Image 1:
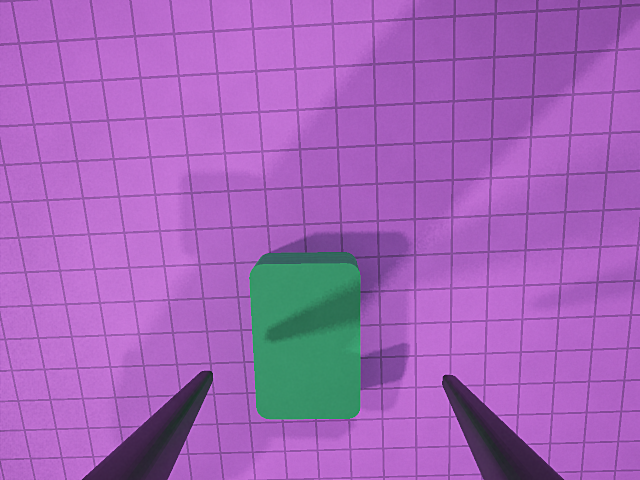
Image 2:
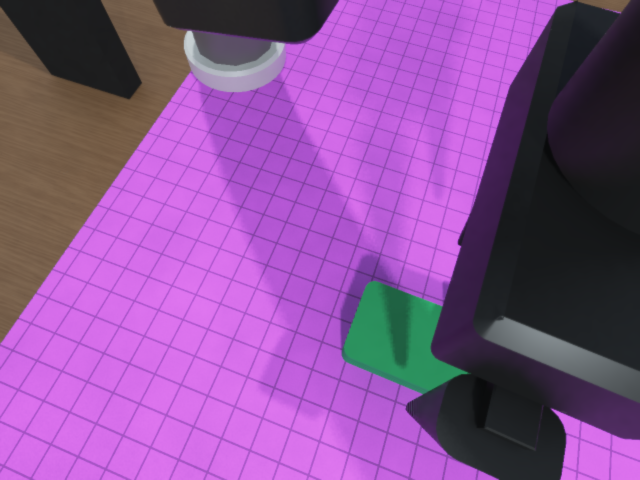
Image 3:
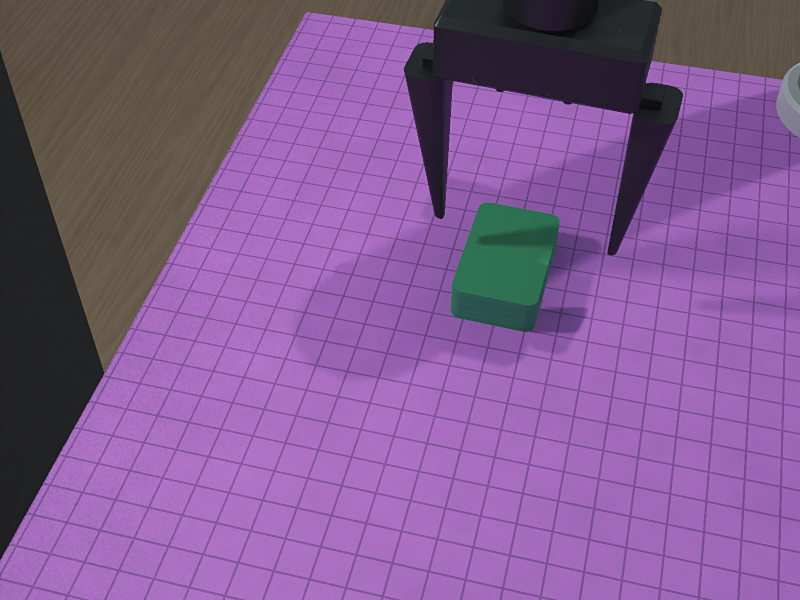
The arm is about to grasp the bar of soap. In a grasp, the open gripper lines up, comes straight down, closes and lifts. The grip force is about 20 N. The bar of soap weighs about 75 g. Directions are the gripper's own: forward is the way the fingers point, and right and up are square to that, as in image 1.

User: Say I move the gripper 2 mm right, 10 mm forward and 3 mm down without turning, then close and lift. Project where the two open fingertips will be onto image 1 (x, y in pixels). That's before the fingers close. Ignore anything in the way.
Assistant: (224, 371) and (440, 375)

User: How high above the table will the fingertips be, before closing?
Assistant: 35 mm

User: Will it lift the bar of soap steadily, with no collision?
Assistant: No.

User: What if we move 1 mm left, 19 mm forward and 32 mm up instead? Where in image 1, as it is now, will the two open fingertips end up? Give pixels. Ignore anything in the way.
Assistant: (219, 289) and (432, 292)

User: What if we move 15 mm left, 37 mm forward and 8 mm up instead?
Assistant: (203, 323) and (393, 326)

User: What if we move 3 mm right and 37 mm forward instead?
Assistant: (238, 338) and (427, 341)

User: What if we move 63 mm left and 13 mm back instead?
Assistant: (45, 390) and (289, 395)
